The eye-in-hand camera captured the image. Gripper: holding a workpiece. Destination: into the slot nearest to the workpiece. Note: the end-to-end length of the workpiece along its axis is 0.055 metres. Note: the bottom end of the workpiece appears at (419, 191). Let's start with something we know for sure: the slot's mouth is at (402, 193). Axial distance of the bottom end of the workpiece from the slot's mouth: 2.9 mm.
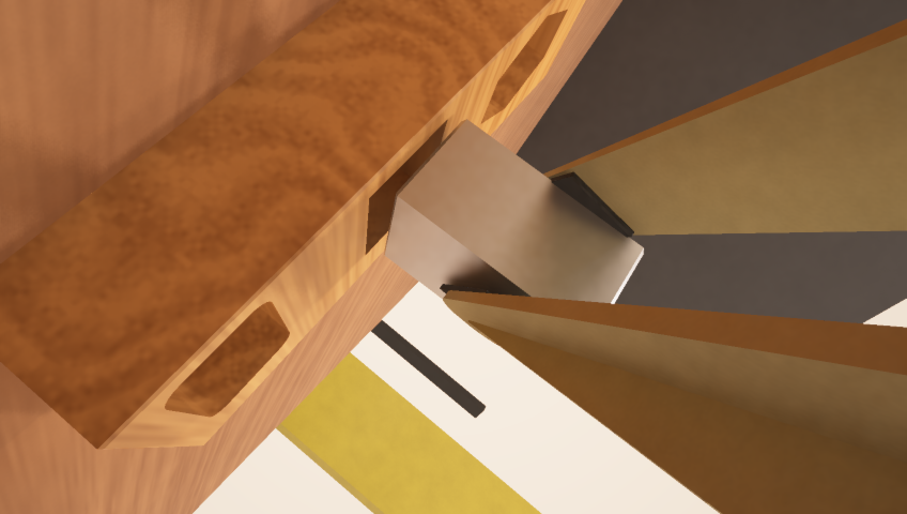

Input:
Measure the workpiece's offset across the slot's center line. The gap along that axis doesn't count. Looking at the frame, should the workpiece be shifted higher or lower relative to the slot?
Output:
Lower

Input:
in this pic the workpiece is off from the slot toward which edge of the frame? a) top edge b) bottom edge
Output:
a

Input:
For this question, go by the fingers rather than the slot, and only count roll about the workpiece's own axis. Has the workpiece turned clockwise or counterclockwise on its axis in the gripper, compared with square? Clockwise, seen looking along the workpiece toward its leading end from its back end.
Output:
clockwise

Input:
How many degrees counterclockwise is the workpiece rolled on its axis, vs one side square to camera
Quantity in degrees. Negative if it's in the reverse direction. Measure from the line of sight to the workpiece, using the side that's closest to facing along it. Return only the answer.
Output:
-27
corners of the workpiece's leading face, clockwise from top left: (461, 121), (436, 189), (384, 250), (396, 192)
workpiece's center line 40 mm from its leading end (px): (538, 279)
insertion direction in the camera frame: [-0.78, -0.63, 0.08]
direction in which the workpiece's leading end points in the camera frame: [-0.80, -0.60, 0.07]
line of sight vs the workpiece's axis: 80°
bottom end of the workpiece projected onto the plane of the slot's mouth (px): (411, 184)
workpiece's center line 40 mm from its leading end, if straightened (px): (535, 283)
